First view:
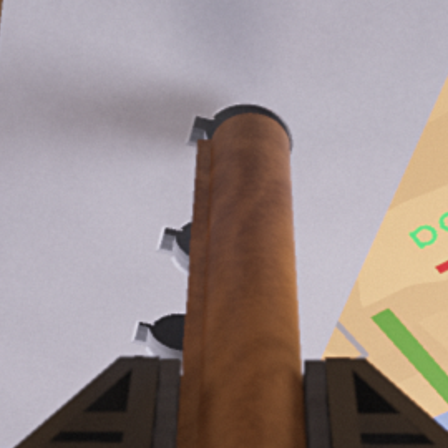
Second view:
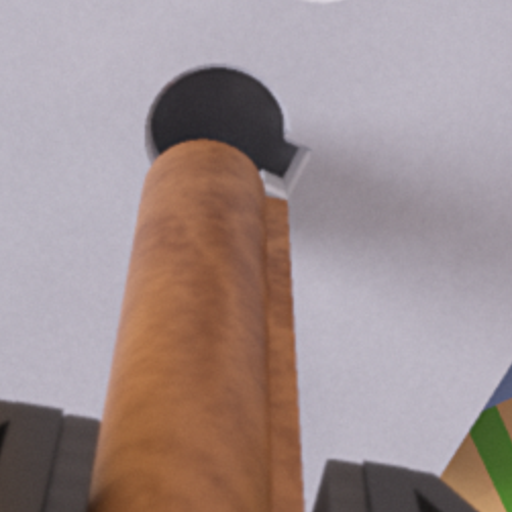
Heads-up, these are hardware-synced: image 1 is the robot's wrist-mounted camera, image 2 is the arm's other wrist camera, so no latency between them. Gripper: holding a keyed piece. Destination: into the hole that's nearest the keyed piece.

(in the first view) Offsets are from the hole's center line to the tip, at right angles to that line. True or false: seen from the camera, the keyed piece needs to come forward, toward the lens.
False
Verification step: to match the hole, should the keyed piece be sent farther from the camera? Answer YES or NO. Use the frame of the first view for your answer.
YES
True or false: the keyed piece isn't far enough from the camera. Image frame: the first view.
True
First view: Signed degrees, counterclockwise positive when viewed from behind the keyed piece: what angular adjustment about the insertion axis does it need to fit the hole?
-15
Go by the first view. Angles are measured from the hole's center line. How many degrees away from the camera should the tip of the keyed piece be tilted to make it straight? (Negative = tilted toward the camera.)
-4°
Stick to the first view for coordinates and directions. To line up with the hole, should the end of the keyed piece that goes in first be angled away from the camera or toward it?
toward
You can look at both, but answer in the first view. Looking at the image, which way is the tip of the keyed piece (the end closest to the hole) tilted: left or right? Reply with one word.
left
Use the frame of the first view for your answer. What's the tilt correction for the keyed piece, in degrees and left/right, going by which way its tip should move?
2° right
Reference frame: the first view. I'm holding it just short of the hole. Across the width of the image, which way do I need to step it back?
To the left.
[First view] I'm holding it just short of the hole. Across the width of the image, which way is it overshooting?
To the right.
